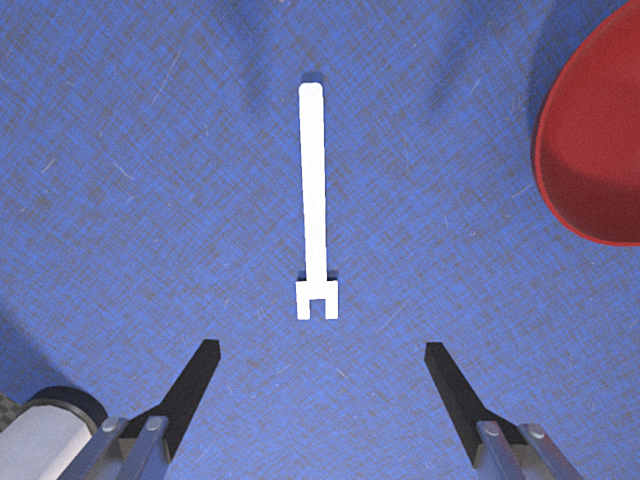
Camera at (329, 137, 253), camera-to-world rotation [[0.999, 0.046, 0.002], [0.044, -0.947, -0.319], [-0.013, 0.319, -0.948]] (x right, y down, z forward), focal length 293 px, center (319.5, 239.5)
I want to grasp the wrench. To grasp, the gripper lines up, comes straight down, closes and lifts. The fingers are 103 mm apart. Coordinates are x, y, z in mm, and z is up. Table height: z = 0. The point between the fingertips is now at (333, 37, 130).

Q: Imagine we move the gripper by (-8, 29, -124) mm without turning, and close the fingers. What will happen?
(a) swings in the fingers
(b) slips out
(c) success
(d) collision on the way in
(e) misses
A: c

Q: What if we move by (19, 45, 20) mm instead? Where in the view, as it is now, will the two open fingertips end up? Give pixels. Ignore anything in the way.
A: (245, 291) and (510, 293)

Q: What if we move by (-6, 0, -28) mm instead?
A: (226, 316) and (399, 318)

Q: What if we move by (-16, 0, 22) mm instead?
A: (165, 381) and (404, 385)

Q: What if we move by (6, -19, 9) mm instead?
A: (228, 392) and (436, 395)
